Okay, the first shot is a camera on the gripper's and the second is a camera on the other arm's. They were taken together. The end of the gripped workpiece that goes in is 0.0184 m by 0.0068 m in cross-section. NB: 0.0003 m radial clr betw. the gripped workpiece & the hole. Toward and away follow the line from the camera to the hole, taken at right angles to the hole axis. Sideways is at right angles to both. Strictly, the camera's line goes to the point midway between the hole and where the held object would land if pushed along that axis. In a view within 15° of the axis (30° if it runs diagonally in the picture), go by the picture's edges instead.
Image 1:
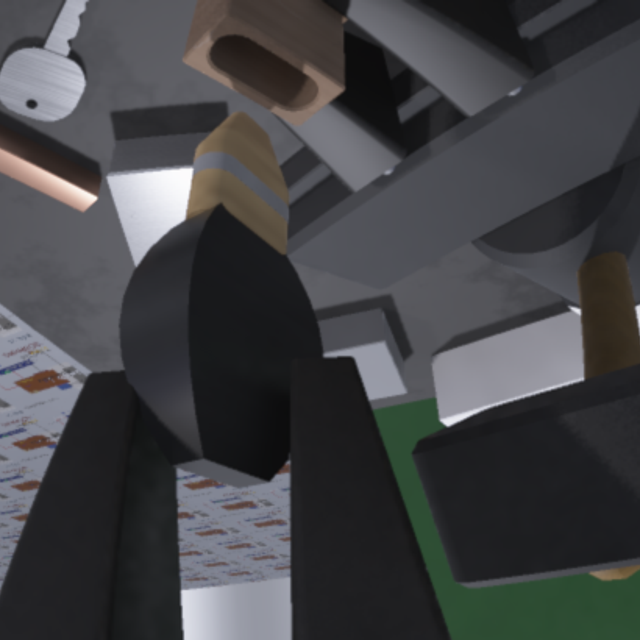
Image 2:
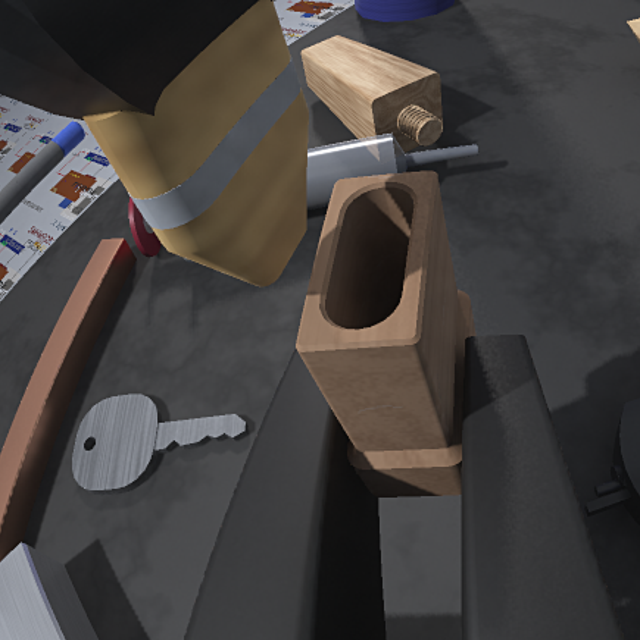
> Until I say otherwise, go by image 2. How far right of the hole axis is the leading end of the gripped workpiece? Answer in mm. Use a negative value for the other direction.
-8.2
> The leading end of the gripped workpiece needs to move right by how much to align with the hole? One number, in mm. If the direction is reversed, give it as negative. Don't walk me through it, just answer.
8.2
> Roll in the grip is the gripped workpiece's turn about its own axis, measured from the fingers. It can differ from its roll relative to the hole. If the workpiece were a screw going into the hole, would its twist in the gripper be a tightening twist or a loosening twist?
It would be a loosening twist of 29 degrees.
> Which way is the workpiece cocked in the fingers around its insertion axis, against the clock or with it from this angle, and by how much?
Against the clock, 29°
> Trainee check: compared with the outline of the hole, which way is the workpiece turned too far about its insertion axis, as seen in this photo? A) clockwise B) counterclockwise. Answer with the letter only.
A
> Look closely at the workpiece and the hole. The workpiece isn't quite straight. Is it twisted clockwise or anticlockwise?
clockwise
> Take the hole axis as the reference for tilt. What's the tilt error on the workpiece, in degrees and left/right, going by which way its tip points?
2° right
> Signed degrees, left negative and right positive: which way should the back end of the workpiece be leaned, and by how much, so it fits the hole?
+2°
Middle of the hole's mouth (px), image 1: [264, 74]
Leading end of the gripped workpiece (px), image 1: [249, 127]
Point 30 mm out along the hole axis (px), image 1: [253, 223]
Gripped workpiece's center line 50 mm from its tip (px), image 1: [223, 431]
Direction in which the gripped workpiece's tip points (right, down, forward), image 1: [-0.04, -0.95, 0.30]
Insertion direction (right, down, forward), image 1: [-0.06, -0.94, 0.33]
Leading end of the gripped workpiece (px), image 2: [279, 252]
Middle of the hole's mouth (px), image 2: [370, 247]
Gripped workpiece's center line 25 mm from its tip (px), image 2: [168, 15]
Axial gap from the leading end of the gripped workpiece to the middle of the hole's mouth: 3.9 mm
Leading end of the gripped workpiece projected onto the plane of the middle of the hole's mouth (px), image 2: [292, 279]
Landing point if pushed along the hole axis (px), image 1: [251, 111]
